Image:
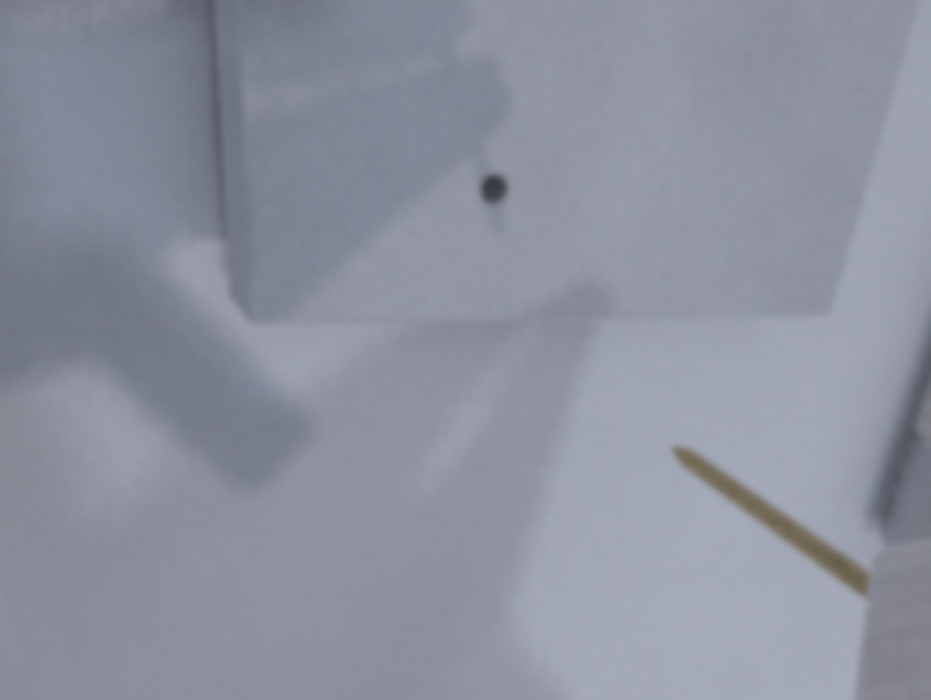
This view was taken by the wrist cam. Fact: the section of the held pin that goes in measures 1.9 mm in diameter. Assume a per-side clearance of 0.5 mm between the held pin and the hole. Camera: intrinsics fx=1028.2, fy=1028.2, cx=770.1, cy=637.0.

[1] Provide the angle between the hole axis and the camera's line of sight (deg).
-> 31°
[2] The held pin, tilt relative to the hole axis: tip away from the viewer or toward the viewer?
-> Away
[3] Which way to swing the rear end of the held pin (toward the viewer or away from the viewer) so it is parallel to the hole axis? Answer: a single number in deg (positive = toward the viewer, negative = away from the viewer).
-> -10
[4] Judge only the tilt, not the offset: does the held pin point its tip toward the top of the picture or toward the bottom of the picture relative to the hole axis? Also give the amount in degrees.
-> Down, 4°
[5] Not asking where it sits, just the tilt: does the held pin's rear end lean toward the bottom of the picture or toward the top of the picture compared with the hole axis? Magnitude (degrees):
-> Up, 4°
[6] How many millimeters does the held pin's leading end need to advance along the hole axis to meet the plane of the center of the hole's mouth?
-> 32.3 mm
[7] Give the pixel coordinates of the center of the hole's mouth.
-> (495, 190)
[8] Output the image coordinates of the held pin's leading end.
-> (672, 447)
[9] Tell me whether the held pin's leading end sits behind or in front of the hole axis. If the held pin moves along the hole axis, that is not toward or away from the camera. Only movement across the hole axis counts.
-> Behind
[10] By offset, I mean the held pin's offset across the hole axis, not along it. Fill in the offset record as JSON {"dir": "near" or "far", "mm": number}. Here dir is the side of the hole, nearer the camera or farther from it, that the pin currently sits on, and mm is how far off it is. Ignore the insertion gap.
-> {"dir": "far", "mm": 10.3}
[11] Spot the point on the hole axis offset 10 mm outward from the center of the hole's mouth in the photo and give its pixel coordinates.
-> (541, 224)
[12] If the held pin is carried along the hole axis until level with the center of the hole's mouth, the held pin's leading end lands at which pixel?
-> (515, 311)
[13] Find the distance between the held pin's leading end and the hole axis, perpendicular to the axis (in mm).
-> 13.4 mm
